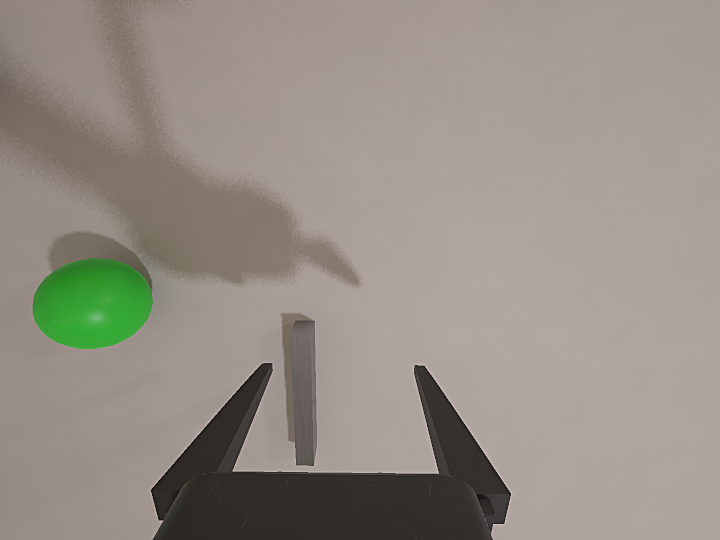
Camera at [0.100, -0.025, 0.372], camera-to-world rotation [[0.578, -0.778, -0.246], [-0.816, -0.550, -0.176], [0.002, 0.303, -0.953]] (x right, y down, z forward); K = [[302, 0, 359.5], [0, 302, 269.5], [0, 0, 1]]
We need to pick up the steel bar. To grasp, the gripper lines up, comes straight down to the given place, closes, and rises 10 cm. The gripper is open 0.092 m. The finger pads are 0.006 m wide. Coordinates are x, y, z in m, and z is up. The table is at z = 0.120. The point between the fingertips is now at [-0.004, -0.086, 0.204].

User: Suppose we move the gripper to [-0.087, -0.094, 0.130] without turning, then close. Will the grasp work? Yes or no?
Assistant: Yes

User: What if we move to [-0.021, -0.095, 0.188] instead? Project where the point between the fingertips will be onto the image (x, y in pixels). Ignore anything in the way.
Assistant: [341, 376]

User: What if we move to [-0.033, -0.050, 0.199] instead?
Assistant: [275, 366]
